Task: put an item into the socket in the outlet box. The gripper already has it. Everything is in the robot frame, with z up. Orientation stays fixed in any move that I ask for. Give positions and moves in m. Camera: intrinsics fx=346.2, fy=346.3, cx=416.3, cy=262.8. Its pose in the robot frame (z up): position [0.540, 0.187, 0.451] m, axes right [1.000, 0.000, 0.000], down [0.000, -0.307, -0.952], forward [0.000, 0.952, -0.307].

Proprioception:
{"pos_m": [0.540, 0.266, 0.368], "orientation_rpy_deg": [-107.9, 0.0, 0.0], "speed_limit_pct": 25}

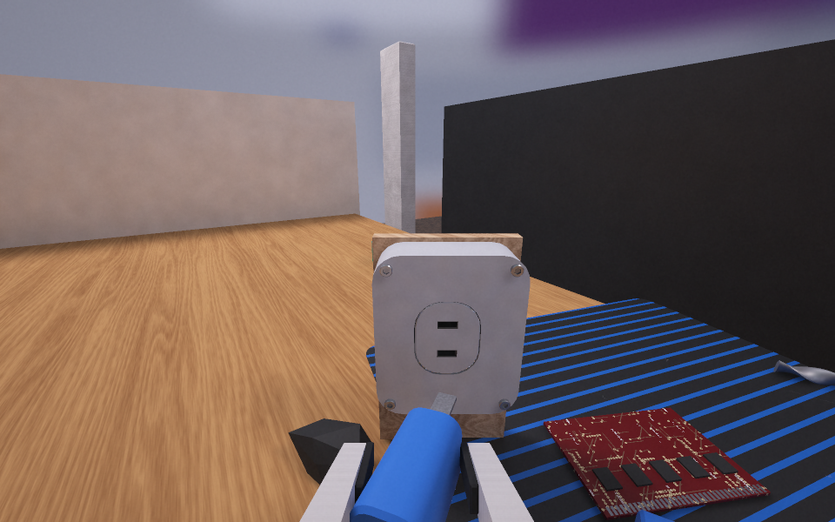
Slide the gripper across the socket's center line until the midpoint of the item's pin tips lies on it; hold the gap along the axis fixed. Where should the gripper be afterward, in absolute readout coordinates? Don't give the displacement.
[0.541, 0.266, 0.383]

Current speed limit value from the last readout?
25%

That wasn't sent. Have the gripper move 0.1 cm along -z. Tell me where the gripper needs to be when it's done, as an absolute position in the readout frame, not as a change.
[0.540, 0.266, 0.367]
